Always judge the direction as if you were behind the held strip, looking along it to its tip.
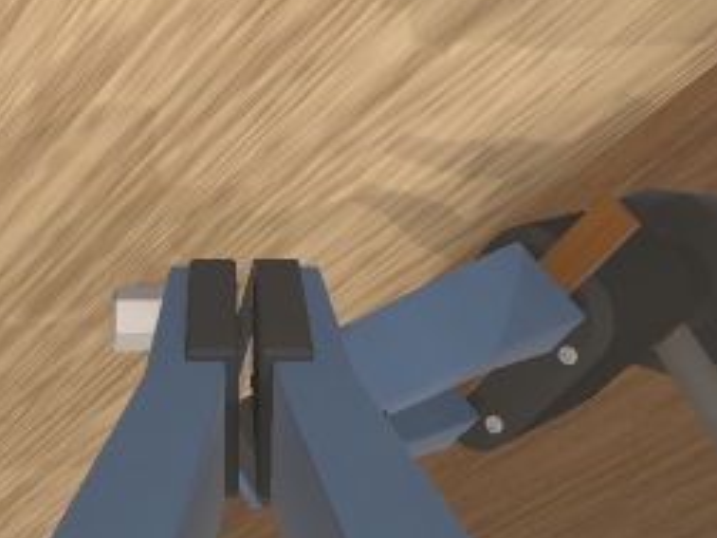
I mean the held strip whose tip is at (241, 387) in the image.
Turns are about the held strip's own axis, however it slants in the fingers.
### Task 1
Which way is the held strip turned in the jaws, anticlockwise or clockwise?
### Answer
clockwise
